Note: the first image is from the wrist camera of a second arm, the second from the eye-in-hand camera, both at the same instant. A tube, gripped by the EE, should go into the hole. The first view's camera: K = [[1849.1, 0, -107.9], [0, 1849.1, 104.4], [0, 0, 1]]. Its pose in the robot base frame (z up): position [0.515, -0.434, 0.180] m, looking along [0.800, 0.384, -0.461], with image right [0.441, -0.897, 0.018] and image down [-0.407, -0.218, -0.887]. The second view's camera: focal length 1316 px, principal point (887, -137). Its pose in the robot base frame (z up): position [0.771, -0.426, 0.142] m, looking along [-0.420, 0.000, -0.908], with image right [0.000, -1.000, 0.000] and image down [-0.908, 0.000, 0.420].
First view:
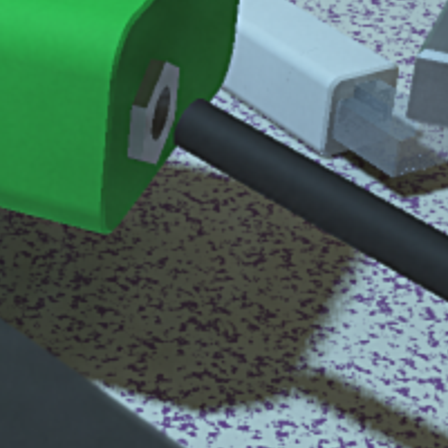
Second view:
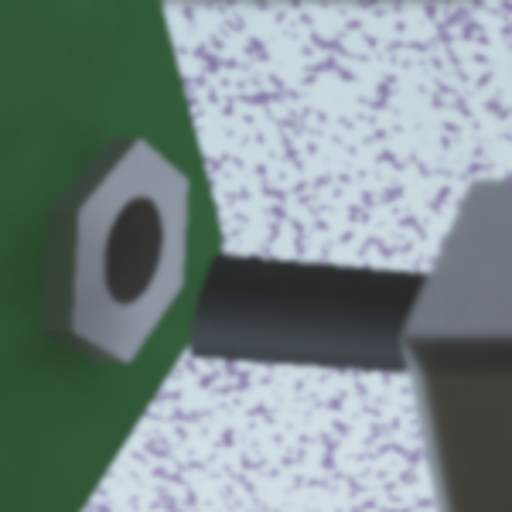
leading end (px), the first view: (189, 122)
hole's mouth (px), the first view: (161, 113)
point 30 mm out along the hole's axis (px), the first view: (404, 169)
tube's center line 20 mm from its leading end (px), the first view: (330, 202)
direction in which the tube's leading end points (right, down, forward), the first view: [-0.73, -0.46, 0.51]
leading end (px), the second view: (205, 304)
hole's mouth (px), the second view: (134, 249)
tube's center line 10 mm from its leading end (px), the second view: (365, 318)
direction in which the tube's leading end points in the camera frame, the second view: [-0.95, -0.18, -0.25]
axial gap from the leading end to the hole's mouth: 4.6 mm
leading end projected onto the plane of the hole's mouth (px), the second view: (134, 304)
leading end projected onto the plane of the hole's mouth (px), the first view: (153, 113)

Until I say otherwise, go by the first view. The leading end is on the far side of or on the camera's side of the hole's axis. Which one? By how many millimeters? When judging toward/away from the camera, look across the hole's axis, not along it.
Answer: 3.6 mm to the camera's side

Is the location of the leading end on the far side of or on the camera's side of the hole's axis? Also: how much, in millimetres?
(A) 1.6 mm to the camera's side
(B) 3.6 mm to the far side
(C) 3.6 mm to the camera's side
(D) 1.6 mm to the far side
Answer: C

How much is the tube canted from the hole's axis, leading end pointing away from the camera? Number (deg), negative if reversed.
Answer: 10

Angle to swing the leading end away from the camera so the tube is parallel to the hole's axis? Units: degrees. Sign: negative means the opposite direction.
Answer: -10

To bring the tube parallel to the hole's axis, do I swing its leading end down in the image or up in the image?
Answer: down

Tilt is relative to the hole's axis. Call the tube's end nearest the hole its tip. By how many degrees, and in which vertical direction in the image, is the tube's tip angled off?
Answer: 15° up

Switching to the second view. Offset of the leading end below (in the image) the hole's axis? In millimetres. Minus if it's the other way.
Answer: 3.4

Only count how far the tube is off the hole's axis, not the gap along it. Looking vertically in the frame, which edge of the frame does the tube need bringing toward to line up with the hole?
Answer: The top edge
